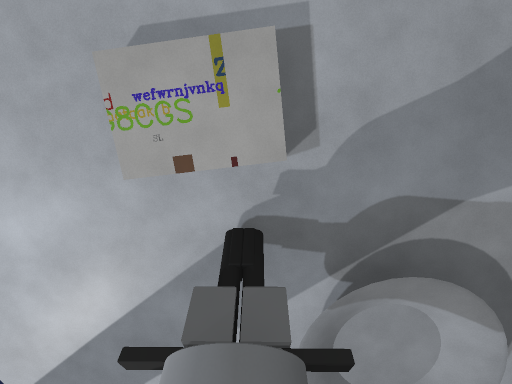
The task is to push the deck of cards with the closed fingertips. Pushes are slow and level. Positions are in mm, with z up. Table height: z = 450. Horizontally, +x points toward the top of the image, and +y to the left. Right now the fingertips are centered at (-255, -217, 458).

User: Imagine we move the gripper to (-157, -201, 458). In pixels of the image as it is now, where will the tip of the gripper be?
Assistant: (215, 81)

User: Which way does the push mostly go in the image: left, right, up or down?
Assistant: up

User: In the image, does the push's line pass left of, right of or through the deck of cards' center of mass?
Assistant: Right of it

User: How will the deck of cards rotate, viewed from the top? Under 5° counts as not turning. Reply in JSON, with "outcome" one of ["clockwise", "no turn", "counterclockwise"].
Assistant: {"outcome": "counterclockwise"}
